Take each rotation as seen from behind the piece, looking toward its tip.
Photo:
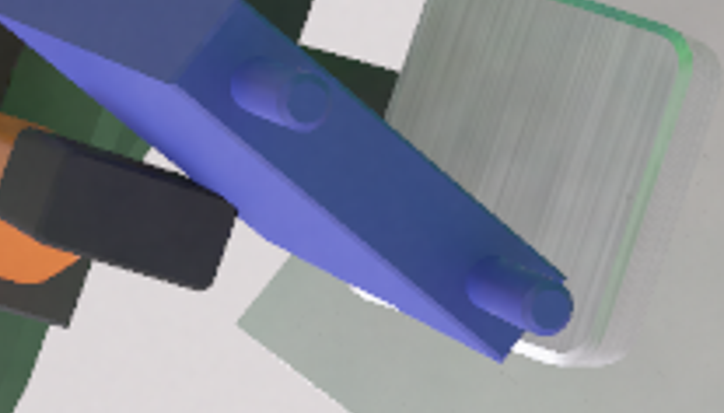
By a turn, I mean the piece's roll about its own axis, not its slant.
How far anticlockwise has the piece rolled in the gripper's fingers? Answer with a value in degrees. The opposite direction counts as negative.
21

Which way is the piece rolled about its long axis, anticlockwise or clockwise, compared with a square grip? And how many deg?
Anticlockwise, 21 degrees
